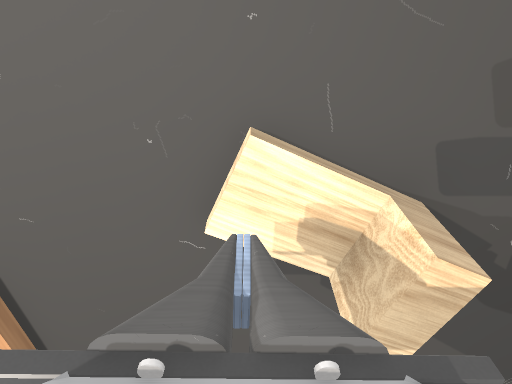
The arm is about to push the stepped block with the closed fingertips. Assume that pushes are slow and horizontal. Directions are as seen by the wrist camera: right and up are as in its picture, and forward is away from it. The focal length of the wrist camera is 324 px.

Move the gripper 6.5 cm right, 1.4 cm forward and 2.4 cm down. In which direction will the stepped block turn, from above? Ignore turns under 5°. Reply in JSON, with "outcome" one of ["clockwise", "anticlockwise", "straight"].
{"outcome": "straight"}

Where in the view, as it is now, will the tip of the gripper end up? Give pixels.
(413, 304)

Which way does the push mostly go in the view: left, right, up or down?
right

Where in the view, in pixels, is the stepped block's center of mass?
(352, 246)

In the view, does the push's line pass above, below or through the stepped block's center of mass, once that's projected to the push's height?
Through it
